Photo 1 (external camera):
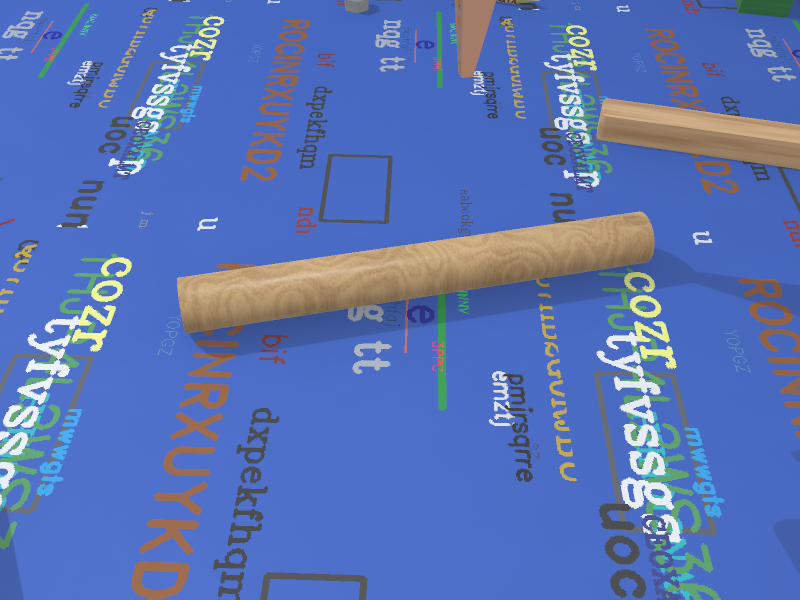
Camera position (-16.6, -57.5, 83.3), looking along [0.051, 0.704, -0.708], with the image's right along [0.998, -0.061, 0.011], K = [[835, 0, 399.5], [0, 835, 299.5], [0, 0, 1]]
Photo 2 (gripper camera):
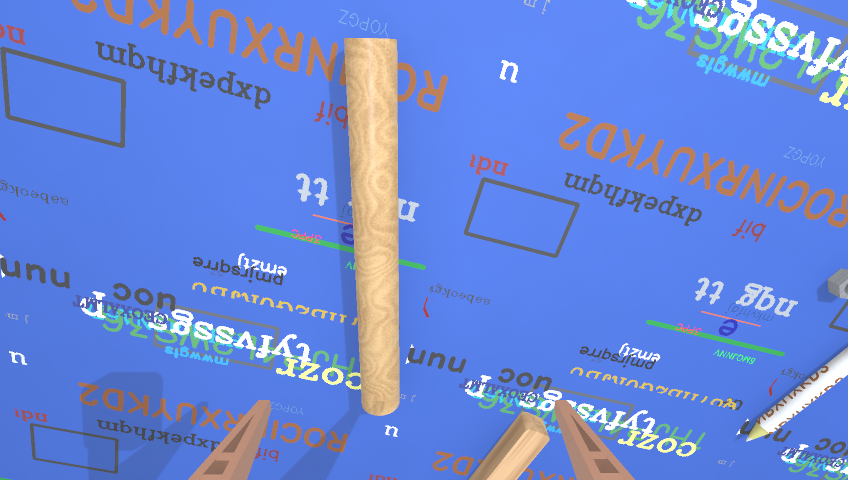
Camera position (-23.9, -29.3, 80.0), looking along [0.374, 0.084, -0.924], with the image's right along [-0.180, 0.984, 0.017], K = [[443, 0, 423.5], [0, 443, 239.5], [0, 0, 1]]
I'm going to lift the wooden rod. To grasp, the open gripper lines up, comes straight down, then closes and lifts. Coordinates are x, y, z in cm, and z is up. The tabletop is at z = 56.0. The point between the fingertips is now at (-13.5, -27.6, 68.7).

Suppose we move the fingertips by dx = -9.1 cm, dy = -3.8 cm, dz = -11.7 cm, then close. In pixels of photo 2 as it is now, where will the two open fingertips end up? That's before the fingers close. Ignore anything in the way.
(273, 74) and (465, 77)

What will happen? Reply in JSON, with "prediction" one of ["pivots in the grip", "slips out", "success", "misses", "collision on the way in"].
{"prediction": "success"}
